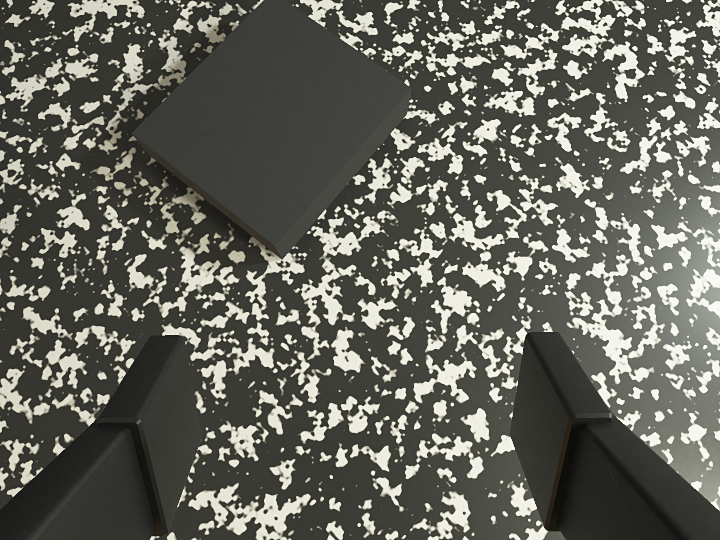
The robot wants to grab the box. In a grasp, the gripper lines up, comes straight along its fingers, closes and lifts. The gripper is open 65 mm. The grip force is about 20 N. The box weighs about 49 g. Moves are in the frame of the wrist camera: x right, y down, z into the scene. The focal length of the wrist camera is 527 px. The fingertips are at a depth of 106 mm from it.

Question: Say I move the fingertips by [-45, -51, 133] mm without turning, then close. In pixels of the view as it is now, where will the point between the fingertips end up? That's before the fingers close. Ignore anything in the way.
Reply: [258, 210]

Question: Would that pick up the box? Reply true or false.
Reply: false
